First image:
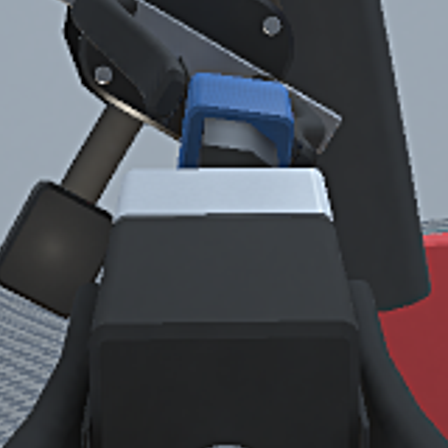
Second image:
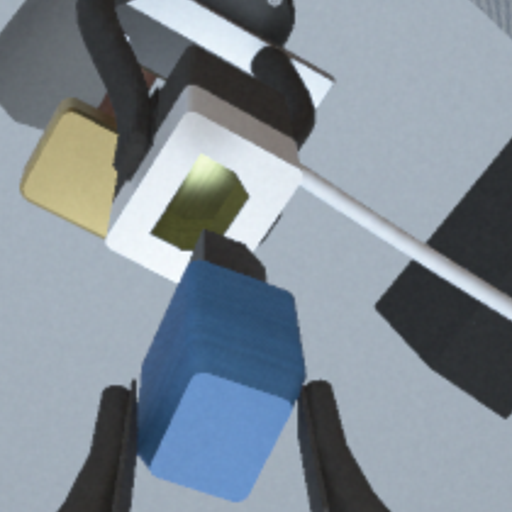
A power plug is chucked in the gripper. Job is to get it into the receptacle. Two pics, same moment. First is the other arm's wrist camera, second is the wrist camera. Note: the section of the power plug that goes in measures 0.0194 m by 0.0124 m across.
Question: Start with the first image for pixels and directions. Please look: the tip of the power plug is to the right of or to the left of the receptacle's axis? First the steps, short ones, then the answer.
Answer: Tip at (234, 208), receptacle at (223, 287)
Gap along the axis ≈ 29.4 mm
Pushed straight in, it lands at (237, 294)
Its miss has a component of 13.4 px right
Scale that way ≈ 7.51 px/mm
Offset = 13.4 / 7.51 = 1.8 mm
Final answer: Right
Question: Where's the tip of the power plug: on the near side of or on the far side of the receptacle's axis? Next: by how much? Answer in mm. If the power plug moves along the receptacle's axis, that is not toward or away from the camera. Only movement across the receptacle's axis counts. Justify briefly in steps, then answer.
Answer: Tip at (234, 208), receptacle at (223, 287)
Gap along the axis ≈ 29.4 mm
Pushed straight in, it lands at (237, 294)
Its miss has a component of 7.1 px to the far side
Scale that way ≈ 6.96 px/mm
Offset = 7.1 / 6.96 = 1.0 mm
Final answer: 1.0 mm to the far side
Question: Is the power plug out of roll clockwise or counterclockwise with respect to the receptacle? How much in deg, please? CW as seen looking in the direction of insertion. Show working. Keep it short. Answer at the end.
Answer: Across its tip, its midline runs from (194, 203) to (273, 213)
Matched to the receptacle, that would run from (194, 208) to (273, 207)
So it's rolled about 9° counterclockwise
Final answer: 9° counterclockwise
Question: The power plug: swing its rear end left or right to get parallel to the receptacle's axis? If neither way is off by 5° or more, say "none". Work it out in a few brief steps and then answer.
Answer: Tip at (234, 208)
30 mm back along its center line: (231, 143)
If it were straight, that would be at (231, 143)
The difference has a component of 0.0 px right
At about 5.54 px/mm, that's 0.0 / 5.54 = 0.0 mm
Its rear end leans asin(0.0 / 30) = 0° that way
Final answer: none
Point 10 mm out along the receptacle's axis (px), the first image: (223, 255)
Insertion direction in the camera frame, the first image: [0.00, 0.21, -0.98]
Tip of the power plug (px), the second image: (215, 287)
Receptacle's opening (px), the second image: (203, 209)
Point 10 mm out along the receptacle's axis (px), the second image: (203, 233)
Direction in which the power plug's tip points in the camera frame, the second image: [-0.01, -0.35, 0.94]
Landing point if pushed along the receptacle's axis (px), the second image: (213, 209)
